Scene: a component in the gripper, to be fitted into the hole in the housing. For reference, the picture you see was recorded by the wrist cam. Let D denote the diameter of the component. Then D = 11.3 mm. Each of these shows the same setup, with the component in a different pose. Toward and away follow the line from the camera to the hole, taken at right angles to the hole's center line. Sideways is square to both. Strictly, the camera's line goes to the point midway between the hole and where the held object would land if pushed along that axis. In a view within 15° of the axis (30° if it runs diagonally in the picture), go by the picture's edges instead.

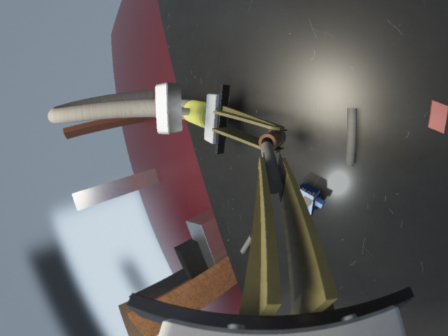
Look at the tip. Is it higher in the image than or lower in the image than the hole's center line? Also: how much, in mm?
1.9 mm lower
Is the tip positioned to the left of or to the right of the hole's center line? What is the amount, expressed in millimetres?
1.8 mm right

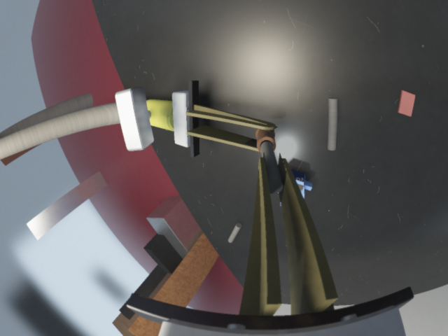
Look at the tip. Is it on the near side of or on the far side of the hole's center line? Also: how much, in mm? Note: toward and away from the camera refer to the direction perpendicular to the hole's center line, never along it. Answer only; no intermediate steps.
0.1 mm to the near side
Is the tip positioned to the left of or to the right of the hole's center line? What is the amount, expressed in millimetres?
0.0 mm

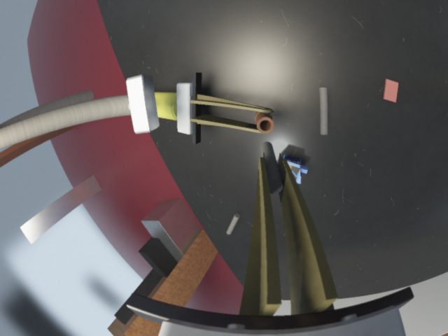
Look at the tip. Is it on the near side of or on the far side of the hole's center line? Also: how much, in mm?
11.7 mm to the far side
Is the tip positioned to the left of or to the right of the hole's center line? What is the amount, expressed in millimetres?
3.9 mm left

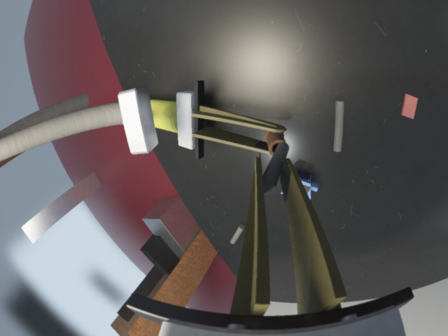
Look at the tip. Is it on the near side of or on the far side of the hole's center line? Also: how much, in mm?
0.5 mm to the near side
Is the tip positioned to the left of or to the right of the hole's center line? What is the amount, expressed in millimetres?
4.9 mm right

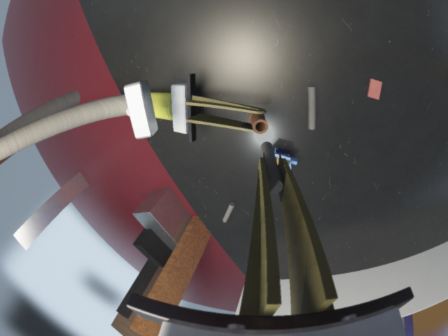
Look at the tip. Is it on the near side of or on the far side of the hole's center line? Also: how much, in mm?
0.4 mm to the far side
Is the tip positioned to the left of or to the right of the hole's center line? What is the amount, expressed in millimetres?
1.8 mm left

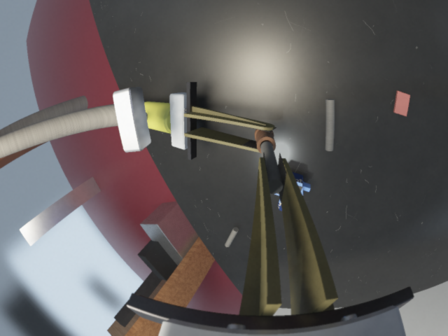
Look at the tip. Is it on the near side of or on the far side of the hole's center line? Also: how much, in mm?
0.0 mm
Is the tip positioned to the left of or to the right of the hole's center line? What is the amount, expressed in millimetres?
0.0 mm
